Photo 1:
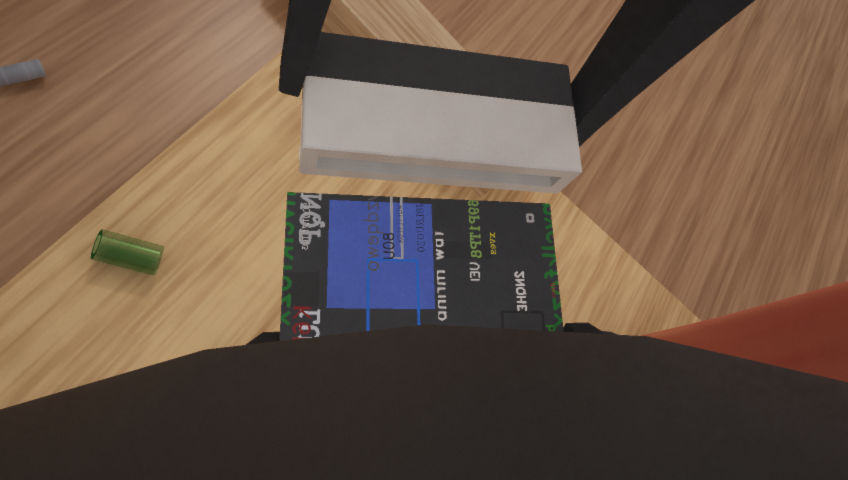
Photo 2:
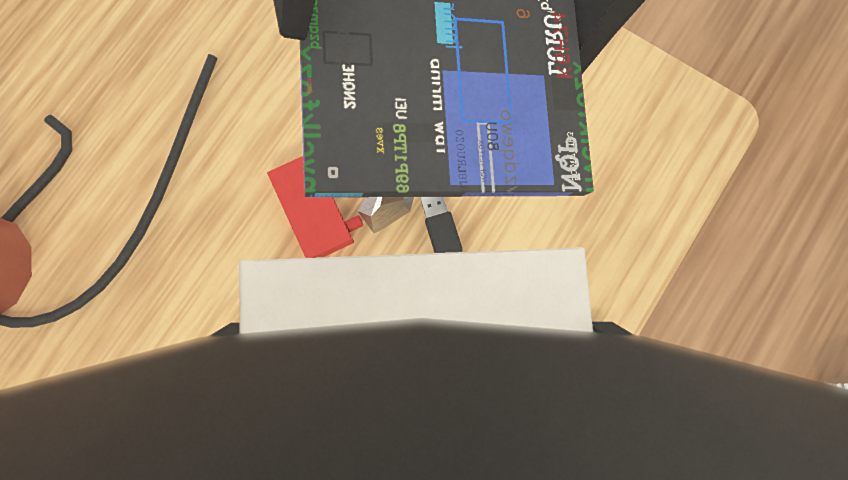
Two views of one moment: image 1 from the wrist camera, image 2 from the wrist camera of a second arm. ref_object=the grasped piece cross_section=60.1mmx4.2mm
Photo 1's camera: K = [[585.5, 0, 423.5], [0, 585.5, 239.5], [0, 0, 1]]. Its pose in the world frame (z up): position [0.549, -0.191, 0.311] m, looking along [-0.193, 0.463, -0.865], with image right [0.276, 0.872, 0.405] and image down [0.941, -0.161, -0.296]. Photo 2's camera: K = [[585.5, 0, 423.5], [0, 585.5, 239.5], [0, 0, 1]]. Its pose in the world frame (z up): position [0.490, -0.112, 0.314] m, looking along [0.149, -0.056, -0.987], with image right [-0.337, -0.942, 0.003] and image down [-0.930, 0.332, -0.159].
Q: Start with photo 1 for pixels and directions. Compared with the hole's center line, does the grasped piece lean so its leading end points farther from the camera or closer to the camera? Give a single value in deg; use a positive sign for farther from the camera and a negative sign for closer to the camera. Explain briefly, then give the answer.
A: If it were straight, the grasped piece would be seen about 67° from end-on
It's seen about 67° from end-on
Its back end leans 67 - 67 = 0°
Answer: 0
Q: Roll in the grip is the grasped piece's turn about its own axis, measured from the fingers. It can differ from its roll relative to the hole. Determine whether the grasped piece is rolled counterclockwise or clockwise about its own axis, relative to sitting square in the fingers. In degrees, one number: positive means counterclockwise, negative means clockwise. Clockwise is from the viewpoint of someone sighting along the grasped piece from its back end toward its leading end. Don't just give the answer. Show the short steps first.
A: Across its leading end, its midline runs from (287, 195) to (546, 206)
Square in the fingers, that would run from (290, 205) to (553, 197)
So it's rolled about 11° clockwise
Answer: -11
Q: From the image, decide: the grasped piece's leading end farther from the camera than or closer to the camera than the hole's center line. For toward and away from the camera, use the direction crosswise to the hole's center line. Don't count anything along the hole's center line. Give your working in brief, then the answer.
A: Photo 1: leading end at (422, 201), hole at (442, 172)
Photo 2: leading end at (455, 194), hole at (415, 257)
Let g be the gap along the axis, d the offset away from photo 1's camera, and s the offset to the right in photo 1
s ≈ -5.2 mm
In photo 1 it looks 6.2 mm out along the axis: 0.9 g + 0.43 d + 0.01 s = 6.2
In photo 2 it looks 12.3 mm out along the axis: 0.99 g - 0.1 d + 0.05 s = 12.3
Solving: g = 11.7 mm, d = -9.9 mm
Answer: closer
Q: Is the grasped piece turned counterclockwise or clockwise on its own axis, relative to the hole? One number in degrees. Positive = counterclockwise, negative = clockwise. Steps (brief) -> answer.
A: Across its leading end, its midline runs from (287, 195) to (546, 206)
Matched to the hole, that would run from (287, 191) to (543, 209)
So it's rolled about 4° counterclockwise
Answer: 4
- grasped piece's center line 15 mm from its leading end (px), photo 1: (424, 264)
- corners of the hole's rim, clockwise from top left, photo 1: (318, 156), (561, 177), (551, 187), (316, 168)
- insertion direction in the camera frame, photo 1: [-0.03, -0.94, 0.33]
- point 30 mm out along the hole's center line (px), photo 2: (407, 121)
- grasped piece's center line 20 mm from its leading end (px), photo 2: (449, 100)
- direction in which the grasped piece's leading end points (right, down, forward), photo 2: [0.06, 0.99, -0.14]
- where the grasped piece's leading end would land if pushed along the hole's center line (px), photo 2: (459, 251)
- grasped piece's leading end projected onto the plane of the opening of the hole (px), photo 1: (420, 155)
